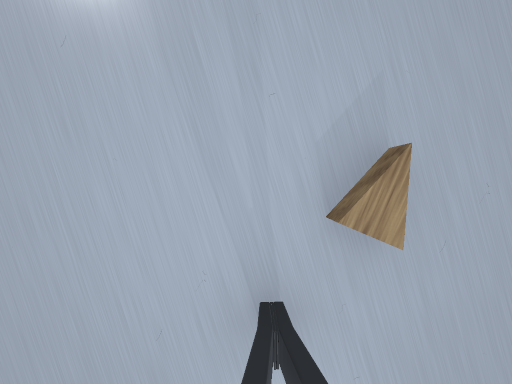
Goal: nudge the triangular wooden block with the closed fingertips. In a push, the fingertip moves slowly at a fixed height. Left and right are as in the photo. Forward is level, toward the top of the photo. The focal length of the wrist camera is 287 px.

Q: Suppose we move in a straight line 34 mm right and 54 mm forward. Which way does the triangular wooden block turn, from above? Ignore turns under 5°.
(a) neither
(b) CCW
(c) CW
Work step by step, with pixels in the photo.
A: The push goes from (271, 318) to (338, 213).
In the photo, it goes mostly up.
The center of mass is at (374, 203). Projected to the push's height, it's at (368, 202).
The push's line passes left of the center of mass.
Pushing up, left of the center of mass, turns it clockwise.
Answer: c
